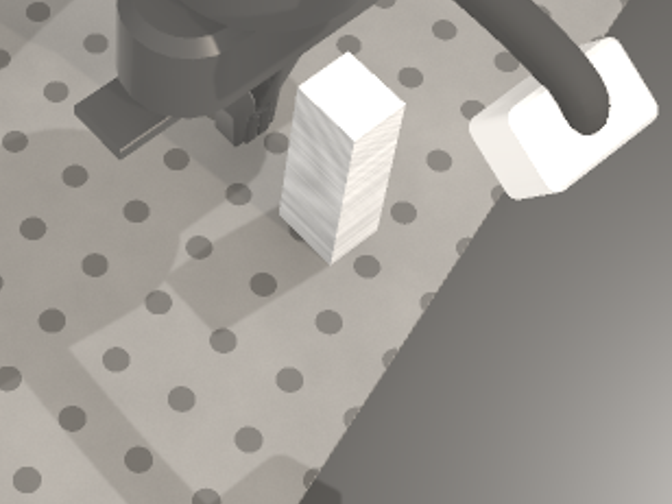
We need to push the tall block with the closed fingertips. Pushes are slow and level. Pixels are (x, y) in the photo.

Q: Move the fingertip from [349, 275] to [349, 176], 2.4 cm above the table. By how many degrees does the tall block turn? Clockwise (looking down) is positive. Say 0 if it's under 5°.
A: -38
